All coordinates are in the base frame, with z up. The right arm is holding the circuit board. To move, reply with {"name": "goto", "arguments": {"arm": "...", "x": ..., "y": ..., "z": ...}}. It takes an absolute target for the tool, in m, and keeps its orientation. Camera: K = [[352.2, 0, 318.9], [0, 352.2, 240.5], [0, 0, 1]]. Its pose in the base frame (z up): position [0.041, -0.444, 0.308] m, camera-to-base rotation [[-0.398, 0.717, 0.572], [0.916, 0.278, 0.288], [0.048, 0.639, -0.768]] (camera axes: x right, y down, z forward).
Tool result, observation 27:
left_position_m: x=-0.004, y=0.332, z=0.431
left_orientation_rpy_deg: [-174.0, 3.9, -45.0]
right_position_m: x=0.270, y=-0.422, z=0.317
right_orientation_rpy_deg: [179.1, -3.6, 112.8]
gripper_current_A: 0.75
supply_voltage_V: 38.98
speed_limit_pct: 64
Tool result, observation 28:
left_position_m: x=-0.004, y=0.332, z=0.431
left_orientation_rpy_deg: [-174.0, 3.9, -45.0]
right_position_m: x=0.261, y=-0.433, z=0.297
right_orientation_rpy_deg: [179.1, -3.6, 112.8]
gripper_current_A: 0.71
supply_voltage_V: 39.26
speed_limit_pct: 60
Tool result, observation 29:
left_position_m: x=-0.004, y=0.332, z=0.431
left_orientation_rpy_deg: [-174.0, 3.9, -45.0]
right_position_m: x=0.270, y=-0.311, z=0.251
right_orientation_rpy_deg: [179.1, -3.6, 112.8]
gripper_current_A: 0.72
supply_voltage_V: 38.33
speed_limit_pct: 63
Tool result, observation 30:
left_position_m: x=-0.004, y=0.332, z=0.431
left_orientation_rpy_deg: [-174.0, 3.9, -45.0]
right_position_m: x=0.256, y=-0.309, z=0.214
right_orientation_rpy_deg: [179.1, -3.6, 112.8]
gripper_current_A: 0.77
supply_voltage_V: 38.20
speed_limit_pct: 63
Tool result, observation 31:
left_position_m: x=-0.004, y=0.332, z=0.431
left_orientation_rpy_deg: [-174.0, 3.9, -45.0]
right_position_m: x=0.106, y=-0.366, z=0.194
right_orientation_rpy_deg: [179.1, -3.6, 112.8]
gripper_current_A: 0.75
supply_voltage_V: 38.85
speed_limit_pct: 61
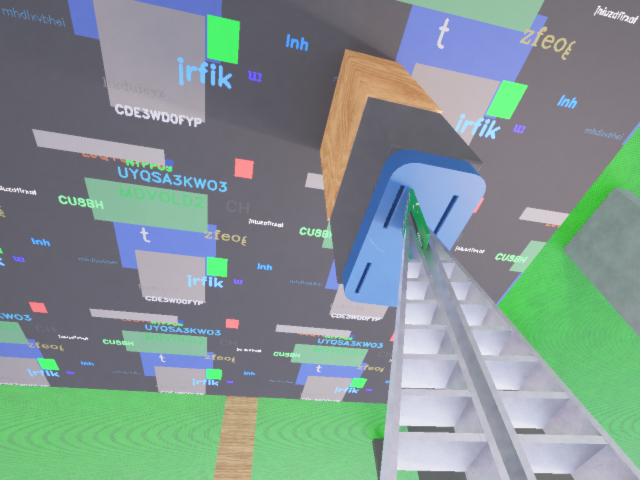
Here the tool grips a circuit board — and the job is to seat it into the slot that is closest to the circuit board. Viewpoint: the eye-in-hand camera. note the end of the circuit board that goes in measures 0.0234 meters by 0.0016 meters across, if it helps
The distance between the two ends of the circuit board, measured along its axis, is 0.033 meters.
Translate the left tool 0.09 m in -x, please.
{"name": "goto", "arguments": {"arm": "left", "x": -0.094, "y": 0.332, "z": 0.431}}
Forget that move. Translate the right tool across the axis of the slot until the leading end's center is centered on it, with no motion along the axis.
{"name": "goto", "arguments": {"arm": "right", "x": 0.107, "y": -0.372, "z": 0.194}}
